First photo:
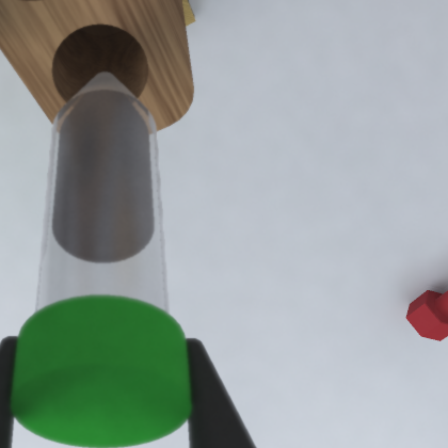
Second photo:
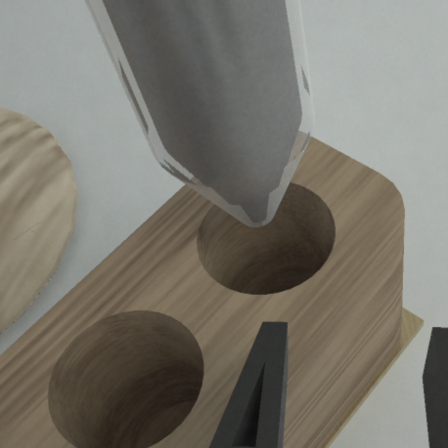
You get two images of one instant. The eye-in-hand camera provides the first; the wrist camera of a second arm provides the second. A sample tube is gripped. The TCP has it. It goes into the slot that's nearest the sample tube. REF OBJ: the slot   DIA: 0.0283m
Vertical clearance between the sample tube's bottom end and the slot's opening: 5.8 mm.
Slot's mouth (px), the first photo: x=100, y=72
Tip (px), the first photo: x=104, y=83
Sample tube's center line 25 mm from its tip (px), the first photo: x=104, y=138
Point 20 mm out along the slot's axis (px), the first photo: x=99, y=114
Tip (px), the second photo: x=257, y=212
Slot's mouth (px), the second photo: x=266, y=234
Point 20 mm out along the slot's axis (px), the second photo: x=248, y=169
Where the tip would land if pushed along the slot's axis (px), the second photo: x=262, y=230
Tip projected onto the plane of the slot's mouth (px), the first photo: x=104, y=71

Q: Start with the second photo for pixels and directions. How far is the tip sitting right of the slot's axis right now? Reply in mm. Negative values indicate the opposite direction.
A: -0.6

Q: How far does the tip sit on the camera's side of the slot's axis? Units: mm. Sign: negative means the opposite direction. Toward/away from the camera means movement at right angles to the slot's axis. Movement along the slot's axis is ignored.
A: -1.3
